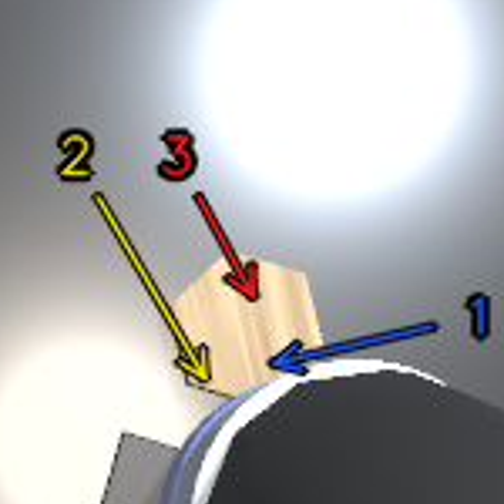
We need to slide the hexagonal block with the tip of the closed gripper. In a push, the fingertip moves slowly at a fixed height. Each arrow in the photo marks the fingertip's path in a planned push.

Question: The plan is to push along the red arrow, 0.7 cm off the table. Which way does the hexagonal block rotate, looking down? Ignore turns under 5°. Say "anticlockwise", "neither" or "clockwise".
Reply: clockwise
